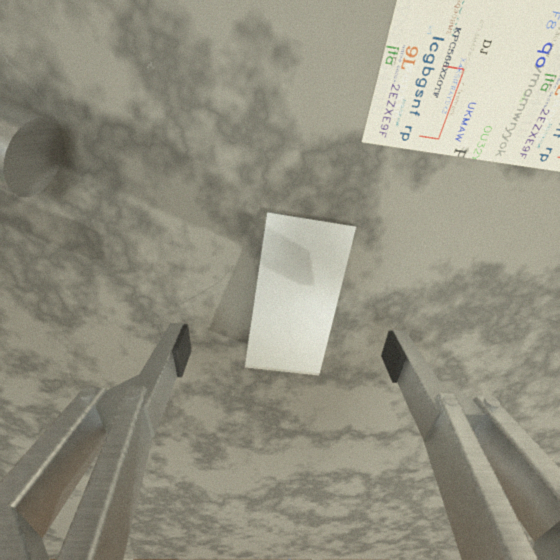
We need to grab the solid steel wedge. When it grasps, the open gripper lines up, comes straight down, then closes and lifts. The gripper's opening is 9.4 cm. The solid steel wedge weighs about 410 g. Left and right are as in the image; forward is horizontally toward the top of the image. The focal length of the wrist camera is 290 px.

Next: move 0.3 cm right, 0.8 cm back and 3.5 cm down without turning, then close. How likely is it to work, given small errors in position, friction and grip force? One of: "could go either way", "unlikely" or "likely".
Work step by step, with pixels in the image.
Open fingertips: (212, 307) and (368, 312)
Their height above the table: 0.7 cm
Way in: clear.
The fingers overlap it by 0.8 cm from their tips.
Width at the pads: 4.8 cm
Once gripped, the pads press on it about 5° from head-on.
Weight: about 410 g
Center of mass: (291, 314), 0.3 cm horizontally from the middle of where it's gripped
The pads can hold that.
Answer: likely

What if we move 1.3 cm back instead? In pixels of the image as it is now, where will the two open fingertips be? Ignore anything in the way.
(194, 356) and (379, 361)

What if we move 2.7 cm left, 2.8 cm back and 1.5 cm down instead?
(156, 356) and (319, 361)
